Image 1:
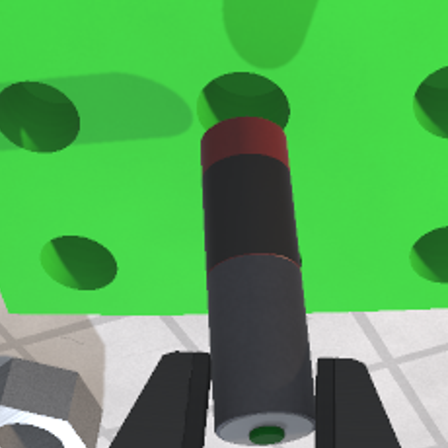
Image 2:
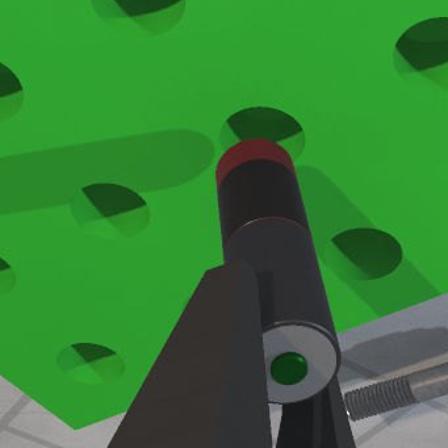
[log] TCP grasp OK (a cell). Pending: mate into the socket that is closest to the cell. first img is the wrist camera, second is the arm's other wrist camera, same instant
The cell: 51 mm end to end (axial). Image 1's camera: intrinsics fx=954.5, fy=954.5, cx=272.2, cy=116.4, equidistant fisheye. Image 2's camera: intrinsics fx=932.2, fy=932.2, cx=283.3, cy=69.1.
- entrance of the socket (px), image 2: (262, 139)
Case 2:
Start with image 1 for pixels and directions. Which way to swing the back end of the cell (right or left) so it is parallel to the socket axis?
left
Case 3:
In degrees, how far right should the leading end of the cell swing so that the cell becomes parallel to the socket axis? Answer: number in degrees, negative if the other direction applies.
+8
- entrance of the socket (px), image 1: (243, 110)
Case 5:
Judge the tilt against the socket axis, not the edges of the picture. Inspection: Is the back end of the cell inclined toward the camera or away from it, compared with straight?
The back end is inclined 14° away from the camera.
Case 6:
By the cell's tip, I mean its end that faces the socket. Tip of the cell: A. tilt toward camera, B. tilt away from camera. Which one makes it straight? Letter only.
B
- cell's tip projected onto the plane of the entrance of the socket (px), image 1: (246, 108)
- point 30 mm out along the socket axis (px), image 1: (230, 231)
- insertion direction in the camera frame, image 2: [0.04, -0.61, 0.79]
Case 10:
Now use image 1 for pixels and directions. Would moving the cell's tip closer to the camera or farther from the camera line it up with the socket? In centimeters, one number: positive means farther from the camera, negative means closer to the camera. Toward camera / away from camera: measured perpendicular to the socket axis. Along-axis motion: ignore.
+0.06
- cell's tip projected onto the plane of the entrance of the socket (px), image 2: (258, 138)
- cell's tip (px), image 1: (243, 141)
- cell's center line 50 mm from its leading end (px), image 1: (266, 430)
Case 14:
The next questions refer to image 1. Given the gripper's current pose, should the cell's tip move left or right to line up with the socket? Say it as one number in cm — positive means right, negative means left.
-0.06
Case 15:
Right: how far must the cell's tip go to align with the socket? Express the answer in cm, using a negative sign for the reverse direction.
-0.06
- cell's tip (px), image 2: (254, 172)
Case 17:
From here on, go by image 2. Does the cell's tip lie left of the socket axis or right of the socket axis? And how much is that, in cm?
left, 0.08 cm
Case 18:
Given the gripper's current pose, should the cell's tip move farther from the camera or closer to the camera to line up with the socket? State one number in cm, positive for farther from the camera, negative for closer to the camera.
+0.03
